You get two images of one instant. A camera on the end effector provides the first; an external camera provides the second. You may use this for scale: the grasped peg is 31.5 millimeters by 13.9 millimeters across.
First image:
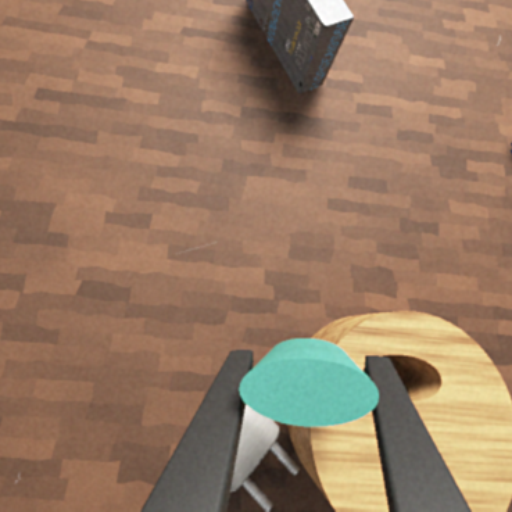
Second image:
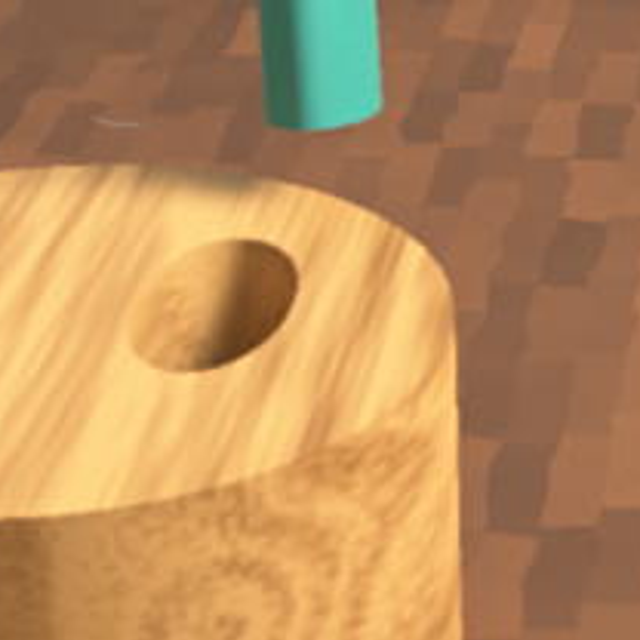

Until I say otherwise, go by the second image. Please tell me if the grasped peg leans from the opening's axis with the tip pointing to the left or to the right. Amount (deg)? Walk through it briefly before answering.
Tip at (324, 112)
10 mm back along its center line: (318, 29)
If it were straight, that would be at (320, 33)
The difference has a component of 1.1 px to the left
At about 8.17 px/mm, that's 1.1 / 8.17 = 0.1 mm
Its rear end leans asin(0.1 / 10) = 1° that way, so its tip points to the right
Answer: Right, 1°

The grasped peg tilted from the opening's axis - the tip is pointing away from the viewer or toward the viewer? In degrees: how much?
Toward, 13°

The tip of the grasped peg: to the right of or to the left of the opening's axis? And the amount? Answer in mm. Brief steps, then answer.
Tip at (324, 112), opening at (214, 302)
Gap along the axis ≈ 6.2 mm
Pushed straight in, it lands at (326, 159)
Its miss has a component of 120.6 px to the right
Scale that way ≈ 8.41 px/mm
Offset = 120.6 / 8.41 = 14.3 mm
Answer: Right, 14.3 mm

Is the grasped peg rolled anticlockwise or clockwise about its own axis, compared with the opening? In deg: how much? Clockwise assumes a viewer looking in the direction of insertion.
Anticlockwise, 3°

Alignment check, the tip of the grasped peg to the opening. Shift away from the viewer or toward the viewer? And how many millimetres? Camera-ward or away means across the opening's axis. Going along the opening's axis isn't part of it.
Toward, 40.8 mm

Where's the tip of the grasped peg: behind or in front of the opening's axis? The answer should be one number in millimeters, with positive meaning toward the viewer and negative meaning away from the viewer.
-40.8
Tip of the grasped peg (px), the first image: (308, 356)
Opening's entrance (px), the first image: (402, 377)
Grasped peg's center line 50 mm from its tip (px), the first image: (308, 374)
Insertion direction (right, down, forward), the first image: [-0.15, 0.34, 0.93]
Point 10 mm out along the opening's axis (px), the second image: (207, 219)
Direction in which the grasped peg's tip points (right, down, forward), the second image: [0.06, 0.94, 0.35]
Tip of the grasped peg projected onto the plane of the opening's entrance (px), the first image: (304, 355)
